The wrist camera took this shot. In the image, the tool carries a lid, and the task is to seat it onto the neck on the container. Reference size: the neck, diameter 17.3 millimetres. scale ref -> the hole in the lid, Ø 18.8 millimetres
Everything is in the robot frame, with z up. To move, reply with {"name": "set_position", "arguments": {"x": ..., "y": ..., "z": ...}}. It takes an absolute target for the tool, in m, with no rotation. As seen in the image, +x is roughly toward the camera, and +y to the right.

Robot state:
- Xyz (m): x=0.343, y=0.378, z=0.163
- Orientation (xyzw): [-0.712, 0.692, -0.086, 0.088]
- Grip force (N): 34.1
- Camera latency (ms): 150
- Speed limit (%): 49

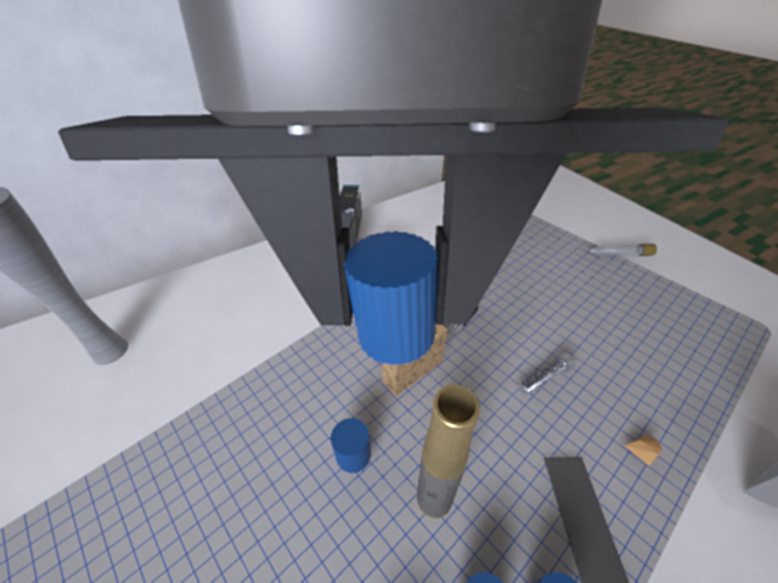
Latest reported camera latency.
150 ms
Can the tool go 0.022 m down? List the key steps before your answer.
Now at x=0.343, y=0.378, z=0.163
Move by x=0.000, y=0.000, z=-0.022
x: 0.343 + 0.000 = 0.343
y: 0.378 + 0.000 = 0.378
z: 0.163 - 0.022 = 0.141
Final answer: {"name": "set_position", "arguments": {"x": 0.343, "y": 0.378, "z": 0.141}}
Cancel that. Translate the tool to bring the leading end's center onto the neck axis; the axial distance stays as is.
{"name": "set_position", "arguments": {"x": 0.343, "y": 0.400, "z": 0.163}}
